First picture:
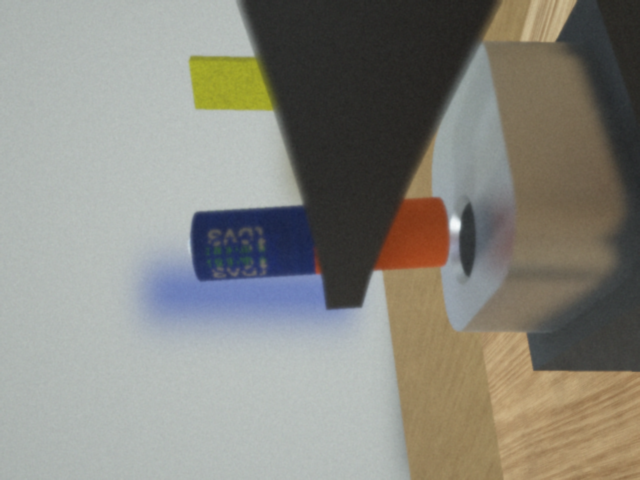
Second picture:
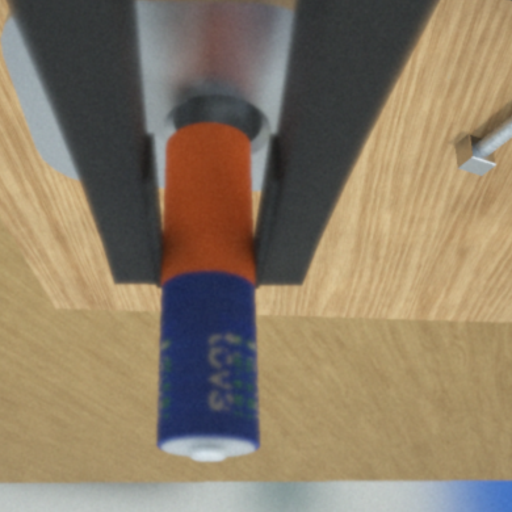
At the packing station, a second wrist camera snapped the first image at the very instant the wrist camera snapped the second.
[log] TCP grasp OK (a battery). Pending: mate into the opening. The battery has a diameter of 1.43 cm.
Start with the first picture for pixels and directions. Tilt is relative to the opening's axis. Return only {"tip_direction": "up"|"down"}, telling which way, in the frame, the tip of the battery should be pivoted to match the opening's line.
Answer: {"tip_direction": "down"}
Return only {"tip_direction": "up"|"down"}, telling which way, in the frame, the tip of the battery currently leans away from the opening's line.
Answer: {"tip_direction": "up"}
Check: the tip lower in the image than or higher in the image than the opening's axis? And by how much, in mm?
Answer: 2 mm higher
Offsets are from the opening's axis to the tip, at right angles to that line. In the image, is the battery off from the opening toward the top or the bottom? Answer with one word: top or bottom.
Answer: top
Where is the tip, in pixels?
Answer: (441, 231)
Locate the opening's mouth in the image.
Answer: (461, 239)
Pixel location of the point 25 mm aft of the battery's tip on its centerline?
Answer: (319, 239)
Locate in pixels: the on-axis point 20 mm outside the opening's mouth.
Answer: (364, 238)
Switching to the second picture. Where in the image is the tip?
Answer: (208, 146)
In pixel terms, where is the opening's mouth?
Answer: (217, 130)
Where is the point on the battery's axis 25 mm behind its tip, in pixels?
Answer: (208, 282)
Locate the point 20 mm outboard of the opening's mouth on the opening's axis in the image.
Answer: (210, 230)
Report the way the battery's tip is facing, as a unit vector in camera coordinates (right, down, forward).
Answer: [0.02, -0.90, 0.44]
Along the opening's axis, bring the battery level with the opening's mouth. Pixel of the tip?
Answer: (209, 126)
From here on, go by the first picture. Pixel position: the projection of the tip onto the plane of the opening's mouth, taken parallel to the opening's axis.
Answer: (462, 231)
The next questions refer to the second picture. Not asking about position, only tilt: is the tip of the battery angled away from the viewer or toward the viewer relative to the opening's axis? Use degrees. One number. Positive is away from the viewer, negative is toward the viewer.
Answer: -2
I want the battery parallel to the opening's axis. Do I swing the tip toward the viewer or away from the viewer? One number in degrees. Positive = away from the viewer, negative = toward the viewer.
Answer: 2
